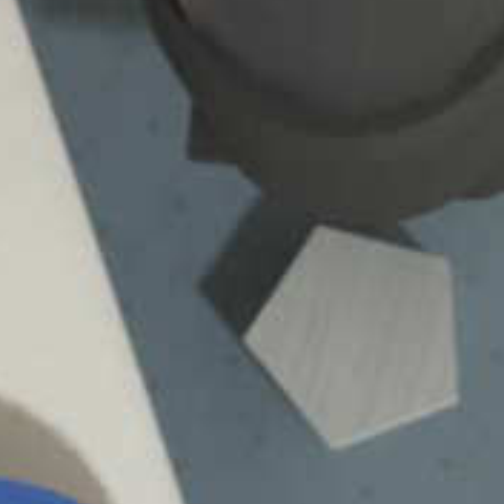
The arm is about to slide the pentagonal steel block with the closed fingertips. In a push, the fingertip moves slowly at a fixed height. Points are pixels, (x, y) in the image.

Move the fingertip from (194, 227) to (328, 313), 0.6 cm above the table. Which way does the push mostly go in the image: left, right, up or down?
right

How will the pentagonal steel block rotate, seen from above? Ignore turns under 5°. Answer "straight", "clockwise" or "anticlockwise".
straight
